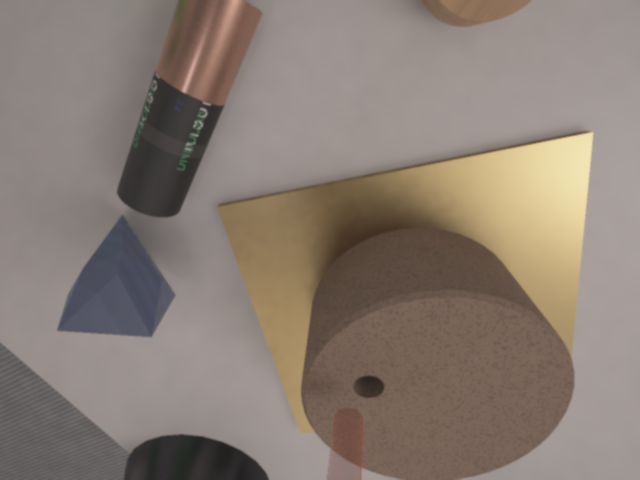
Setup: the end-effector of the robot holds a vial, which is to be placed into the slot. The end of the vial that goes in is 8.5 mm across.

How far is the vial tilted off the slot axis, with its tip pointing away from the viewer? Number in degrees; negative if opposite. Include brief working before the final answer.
If it were straight, the vial would be seen about 52° from end-on
It's seen about 50° from end-on
Its rear end leans 52 - 50 = 2° toward the viewer, so its tip points away from the viewer
=> 2
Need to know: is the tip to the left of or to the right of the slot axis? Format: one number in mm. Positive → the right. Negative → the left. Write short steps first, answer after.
Tip at (349, 416), slot at (368, 387)
Gap along the axis ≈ 8.6 mm
Pushed straight in, it lands at (348, 392)
Its miss has a component of 20.1 px to the left
Scale that way ≈ 3.22 px/mm
Offset = 20.1 / 3.22 = 6.2 mm
=> -6.2
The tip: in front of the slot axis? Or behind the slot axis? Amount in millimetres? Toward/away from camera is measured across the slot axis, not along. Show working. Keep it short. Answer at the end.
Tip at (349, 416), slot at (368, 387)
Gap along the axis ≈ 8.6 mm
Pushed straight in, it lands at (348, 392)
Its miss has a component of 5.8 px away from the viewer
Scale that way ≈ 2.28 px/mm
Offset = 5.8 / 2.28 = 2.5 mm
=> 2.5 mm behind
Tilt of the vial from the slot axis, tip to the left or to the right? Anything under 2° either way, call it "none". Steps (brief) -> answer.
Tip at (349, 416)
10 mm back along its center line: (346, 448)
If it were straight, that would be at (349, 449)
The difference has a component of 2.9 px to the left
At about 3.73 px/mm, that's 2.9 / 3.73 = 0.8 mm
Its rear end leans asin(0.8 / 10) = 5° that way, so its tip points to the right
=> Right
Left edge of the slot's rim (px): (353, 387)
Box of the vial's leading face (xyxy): [336, 407, 362, 426]
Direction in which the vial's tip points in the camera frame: [0.14, -0.41, 0.90]
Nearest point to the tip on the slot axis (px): (370, 411)
